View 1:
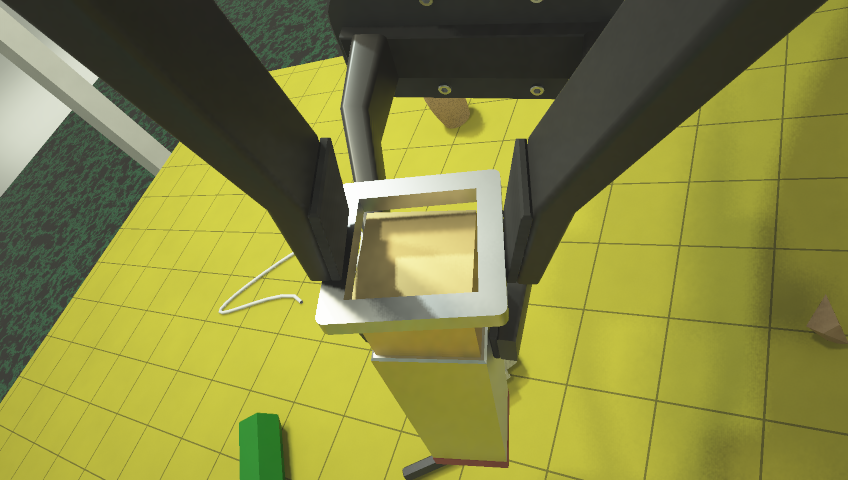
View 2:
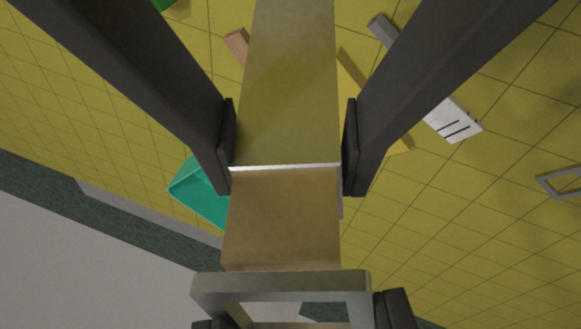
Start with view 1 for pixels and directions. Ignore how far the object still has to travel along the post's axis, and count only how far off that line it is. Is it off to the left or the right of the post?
right
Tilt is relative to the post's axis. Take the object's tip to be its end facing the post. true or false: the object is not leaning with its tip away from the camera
true
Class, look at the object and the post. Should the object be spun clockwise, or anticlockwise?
clockwise
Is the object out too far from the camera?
No
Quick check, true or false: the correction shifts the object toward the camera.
False
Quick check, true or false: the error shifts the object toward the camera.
True
